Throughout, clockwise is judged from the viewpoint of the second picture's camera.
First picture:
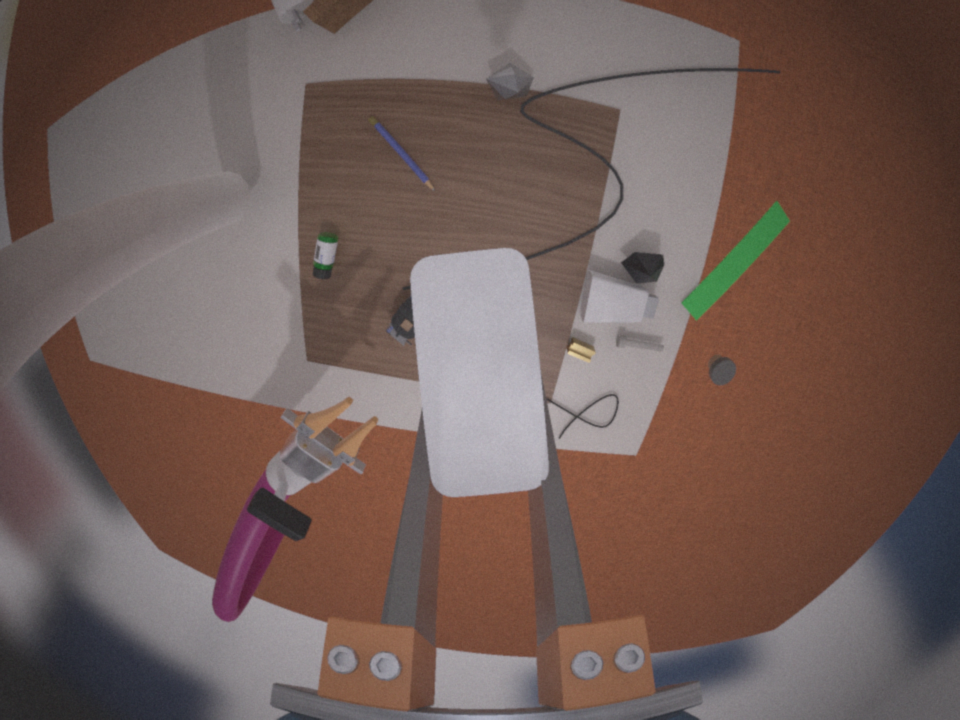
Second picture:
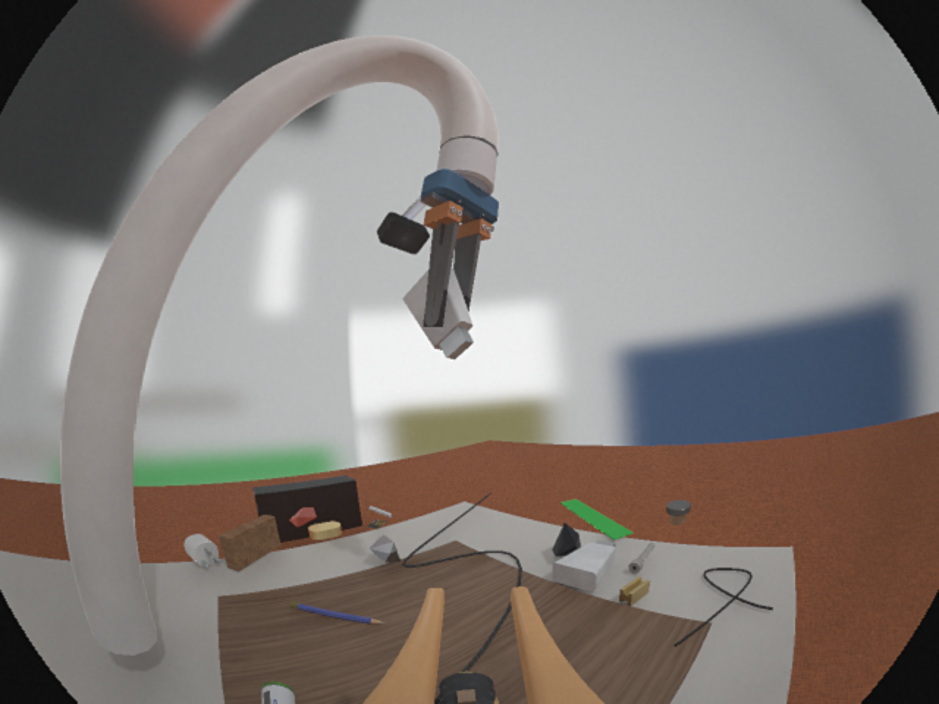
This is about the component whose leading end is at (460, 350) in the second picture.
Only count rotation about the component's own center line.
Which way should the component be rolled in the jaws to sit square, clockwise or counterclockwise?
Counterclockwise

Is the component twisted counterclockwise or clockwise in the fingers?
Clockwise
